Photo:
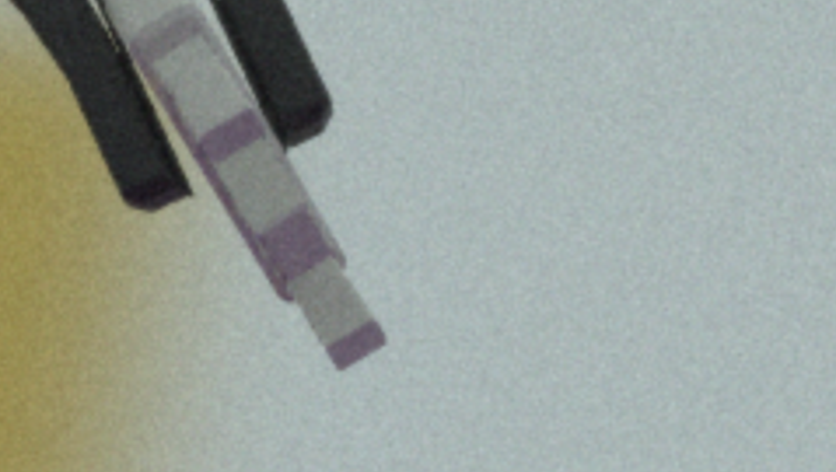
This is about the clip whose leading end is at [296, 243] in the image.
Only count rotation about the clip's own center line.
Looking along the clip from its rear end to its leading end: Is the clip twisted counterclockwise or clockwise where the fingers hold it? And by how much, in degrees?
6° clockwise
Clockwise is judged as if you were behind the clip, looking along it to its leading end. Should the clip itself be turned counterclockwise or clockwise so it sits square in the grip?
counterclockwise
